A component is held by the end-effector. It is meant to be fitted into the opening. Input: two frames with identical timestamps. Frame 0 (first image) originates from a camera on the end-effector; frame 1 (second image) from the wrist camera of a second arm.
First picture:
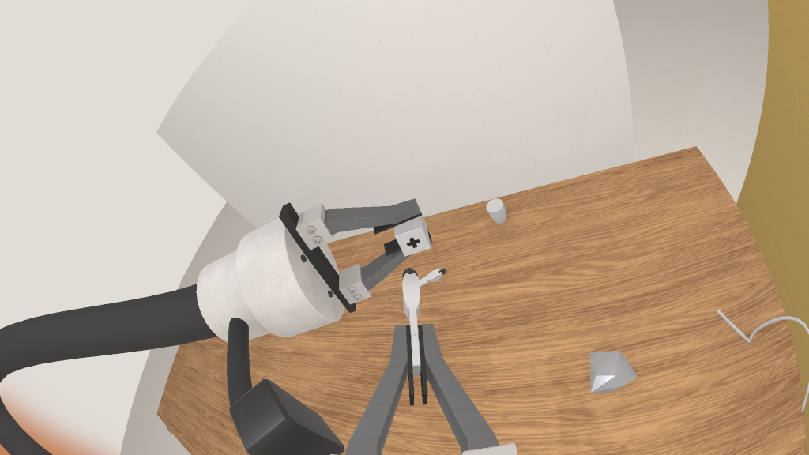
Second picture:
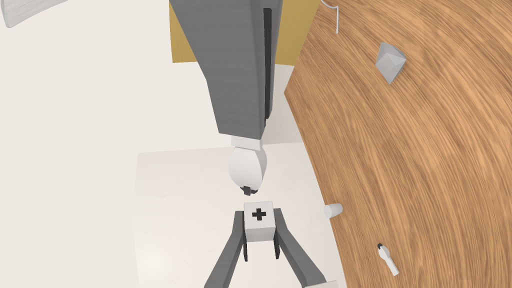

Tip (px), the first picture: [409, 270]
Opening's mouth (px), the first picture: [413, 242]
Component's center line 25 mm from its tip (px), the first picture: [412, 308]
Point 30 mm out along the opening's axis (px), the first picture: [417, 278]
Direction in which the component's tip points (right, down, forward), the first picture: [-0.04, -0.58, 0.82]
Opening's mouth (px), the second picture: [259, 214]
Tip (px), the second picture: [249, 191]
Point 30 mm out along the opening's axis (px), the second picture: [259, 183]
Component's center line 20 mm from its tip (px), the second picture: [247, 161]
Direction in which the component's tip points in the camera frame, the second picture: [0.01, 0.74, 0.67]
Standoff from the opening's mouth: 27.5 mm
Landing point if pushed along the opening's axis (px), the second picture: [251, 218]
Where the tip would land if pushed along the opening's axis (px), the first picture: [407, 238]

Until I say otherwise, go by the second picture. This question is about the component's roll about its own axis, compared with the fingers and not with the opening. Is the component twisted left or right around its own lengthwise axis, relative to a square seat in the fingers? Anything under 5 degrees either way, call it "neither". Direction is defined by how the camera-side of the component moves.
neither

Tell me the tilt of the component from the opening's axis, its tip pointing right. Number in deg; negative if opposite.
0

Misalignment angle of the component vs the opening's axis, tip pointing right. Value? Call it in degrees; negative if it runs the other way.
0

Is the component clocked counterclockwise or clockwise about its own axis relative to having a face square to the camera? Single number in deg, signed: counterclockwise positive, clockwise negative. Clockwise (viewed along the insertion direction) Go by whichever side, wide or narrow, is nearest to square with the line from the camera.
-19

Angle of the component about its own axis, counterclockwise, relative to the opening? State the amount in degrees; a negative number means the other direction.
-19

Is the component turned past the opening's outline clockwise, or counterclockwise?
clockwise

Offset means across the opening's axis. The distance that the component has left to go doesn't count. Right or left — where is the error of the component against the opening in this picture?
Left

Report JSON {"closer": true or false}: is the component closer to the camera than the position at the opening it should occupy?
{"closer": true}

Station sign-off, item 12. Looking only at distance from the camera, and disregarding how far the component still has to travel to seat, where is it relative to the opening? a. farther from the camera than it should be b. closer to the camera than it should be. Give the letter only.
b

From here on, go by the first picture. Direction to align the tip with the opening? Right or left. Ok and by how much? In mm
3.4 mm right

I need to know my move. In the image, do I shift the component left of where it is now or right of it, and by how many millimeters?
Right of it, 3.4 mm
